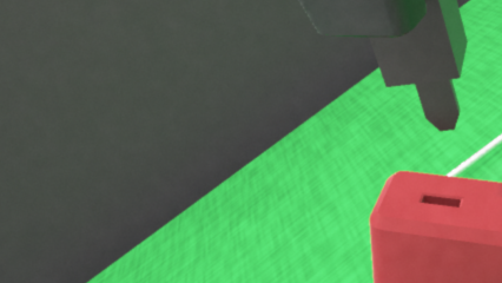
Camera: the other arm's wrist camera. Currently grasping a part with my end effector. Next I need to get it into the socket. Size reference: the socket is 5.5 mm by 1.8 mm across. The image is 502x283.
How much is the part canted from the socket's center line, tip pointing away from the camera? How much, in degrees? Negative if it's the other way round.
3.9
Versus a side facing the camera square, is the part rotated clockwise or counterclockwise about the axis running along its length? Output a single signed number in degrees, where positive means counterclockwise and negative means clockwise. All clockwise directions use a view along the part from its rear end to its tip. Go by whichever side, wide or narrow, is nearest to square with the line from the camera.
-18.0
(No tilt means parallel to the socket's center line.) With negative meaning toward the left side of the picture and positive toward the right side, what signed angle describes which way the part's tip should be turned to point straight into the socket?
-13.0°
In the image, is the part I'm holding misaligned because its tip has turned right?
Yes
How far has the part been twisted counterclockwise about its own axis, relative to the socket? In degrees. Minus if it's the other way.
3.5
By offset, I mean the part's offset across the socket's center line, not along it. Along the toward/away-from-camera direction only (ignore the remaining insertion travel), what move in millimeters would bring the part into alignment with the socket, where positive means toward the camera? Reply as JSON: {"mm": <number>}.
{"mm": 3.1}
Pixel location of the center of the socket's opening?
(441, 199)
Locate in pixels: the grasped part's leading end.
(447, 129)
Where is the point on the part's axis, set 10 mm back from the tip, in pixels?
(430, 71)
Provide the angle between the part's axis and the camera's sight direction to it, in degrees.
53.7
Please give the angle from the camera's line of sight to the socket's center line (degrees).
51.0
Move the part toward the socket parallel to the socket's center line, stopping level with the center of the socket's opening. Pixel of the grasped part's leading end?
(448, 185)
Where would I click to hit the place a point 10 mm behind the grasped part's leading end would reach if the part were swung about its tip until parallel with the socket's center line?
(446, 67)
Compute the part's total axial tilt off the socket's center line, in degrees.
13.6
